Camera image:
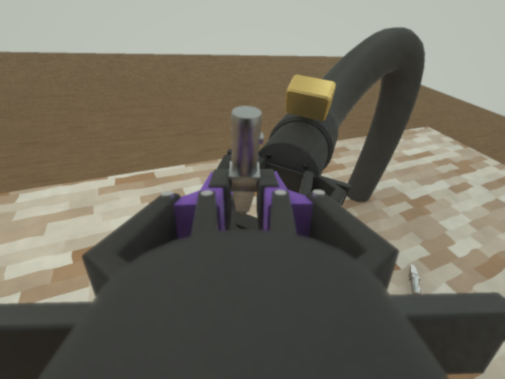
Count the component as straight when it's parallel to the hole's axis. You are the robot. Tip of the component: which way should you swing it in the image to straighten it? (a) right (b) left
a
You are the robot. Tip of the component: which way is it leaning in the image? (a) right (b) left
b
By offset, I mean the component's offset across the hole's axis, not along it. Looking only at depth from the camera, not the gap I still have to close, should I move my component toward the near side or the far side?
Toward the near side.
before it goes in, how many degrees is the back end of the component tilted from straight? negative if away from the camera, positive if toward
-4.0°
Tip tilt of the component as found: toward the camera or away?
As found, the tip is tilted 4.0° toward the camera.
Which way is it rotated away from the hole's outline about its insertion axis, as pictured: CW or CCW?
CCW
